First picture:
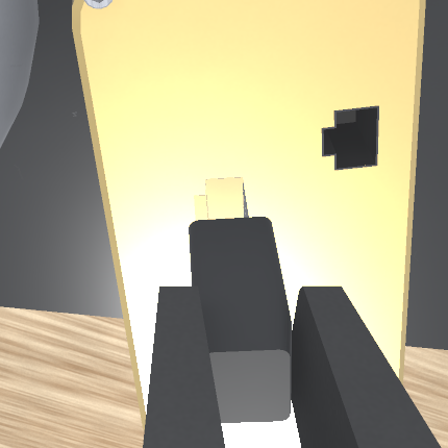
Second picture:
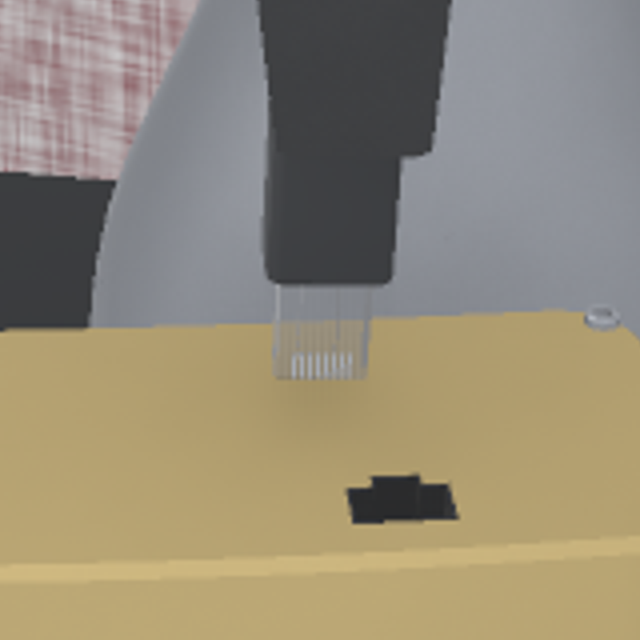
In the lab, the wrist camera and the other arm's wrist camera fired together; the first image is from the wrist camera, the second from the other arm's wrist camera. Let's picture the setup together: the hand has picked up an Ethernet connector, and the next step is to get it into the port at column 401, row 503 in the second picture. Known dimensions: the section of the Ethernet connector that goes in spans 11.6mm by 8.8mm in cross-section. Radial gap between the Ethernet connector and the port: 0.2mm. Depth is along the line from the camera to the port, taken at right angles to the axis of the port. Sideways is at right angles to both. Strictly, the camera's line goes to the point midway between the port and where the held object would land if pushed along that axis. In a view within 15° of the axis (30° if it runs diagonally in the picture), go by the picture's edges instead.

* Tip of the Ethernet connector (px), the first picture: (224, 204)
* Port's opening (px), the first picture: (356, 138)
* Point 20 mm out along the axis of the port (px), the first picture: (386, 205)
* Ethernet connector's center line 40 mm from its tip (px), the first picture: (244, 364)
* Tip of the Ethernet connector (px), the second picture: (318, 368)
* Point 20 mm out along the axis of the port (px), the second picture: (409, 361)
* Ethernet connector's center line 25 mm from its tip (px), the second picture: (330, 191)
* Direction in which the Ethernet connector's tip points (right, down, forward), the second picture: [-0.01, 0.95, 0.30]
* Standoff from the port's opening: 5.0 mm
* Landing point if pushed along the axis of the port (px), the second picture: (317, 401)
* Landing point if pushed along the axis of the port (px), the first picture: (222, 188)
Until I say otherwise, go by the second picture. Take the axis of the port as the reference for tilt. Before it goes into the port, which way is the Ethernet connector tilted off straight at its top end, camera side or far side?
Far side
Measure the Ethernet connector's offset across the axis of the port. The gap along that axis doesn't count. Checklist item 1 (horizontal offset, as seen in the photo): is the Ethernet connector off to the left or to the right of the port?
Left
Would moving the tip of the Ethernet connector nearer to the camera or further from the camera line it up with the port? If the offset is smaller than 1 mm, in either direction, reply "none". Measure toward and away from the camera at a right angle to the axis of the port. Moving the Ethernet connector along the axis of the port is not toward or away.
Nearer
